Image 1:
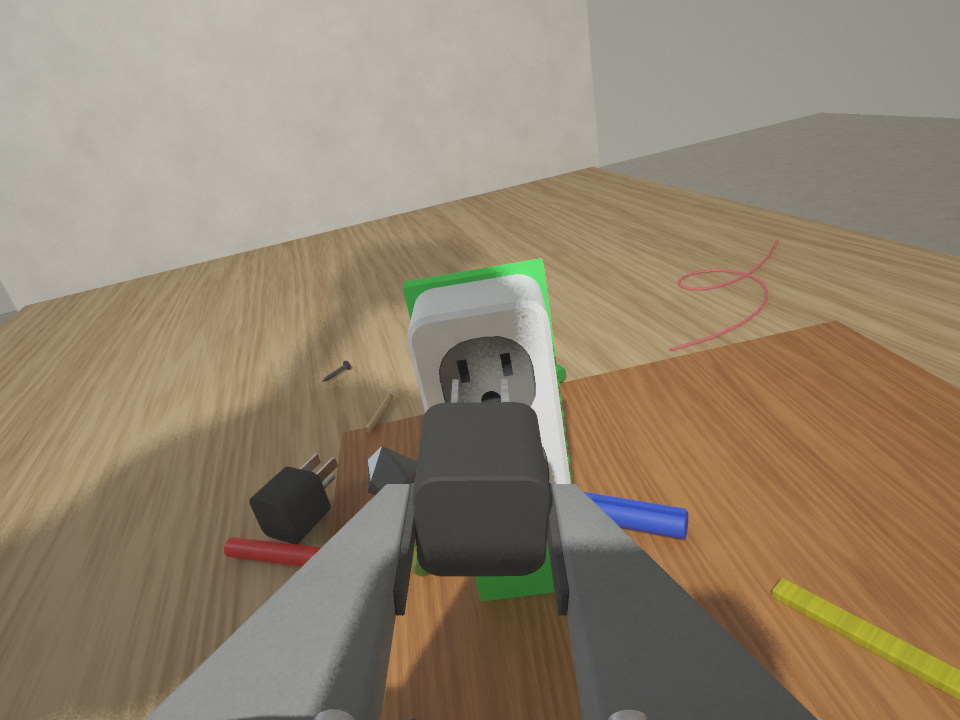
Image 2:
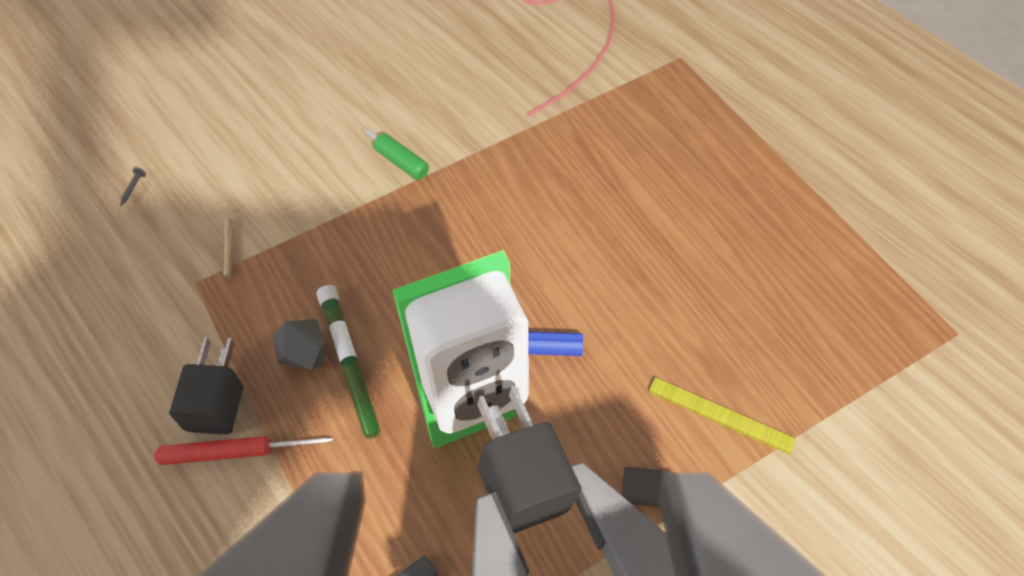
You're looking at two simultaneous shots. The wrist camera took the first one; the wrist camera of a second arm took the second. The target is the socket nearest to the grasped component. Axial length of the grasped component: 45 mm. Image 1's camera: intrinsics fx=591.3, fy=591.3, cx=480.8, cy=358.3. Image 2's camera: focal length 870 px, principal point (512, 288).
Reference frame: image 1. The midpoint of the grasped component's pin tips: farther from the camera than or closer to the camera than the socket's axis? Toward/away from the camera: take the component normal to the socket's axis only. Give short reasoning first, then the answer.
Image 1: tip at (479, 405), socket at (488, 383)
Image 2: tip at (494, 400), socket at (481, 364)
Let g be the gap along the axis, d the offset away from image 1's camera, and s the offset to the right in image 1
s ≈ -2.4 mm
In image 1 it looks 5.8 mm out along the axis: 0.5 g + 0.87 d + 0.01 s = 5.8
In image 2 it looks 14.2 mm out along the axis: 0.9 g + 0.42 d + 0.13 s = 14.2
Solving: g = 17.8 mm, d = -3.5 mm
Final answer: Closer
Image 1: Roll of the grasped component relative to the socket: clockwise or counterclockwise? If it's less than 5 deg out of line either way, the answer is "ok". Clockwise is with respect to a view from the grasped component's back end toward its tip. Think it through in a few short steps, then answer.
Across its tip, its midline runs from (453, 405) to (506, 404)
Matched to the socket, that would run from (453, 408) to (506, 401)
So it's rolled about 10° clockwise
Final answer: Clockwise
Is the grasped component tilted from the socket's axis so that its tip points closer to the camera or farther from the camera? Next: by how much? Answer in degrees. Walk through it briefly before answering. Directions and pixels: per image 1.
Tip at (479, 405)
30 mm back along its center line: (480, 479)
If it were straight, that would be at (480, 476)
The difference has a component of 3.1 px farther from the camera
At about 3.58 px/mm, that's 3.1 / 3.58 = 0.9 mm
Its back end leans asin(0.9 / 30) = 2° that way, so its tip points closer to the camera
Final answer: 2 deg closer
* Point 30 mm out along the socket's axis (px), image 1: (489, 442)
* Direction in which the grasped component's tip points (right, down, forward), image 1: [-0.01, -0.49, 0.87]
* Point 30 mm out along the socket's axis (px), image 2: (511, 431)
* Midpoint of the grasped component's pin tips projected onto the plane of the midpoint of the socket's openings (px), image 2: (476, 361)
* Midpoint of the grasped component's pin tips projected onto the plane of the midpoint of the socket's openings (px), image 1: (479, 372)
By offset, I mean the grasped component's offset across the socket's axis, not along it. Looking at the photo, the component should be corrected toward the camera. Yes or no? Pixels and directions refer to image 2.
No
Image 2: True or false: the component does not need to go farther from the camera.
False
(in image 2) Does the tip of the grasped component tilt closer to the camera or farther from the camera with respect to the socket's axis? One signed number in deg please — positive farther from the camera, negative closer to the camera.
-2
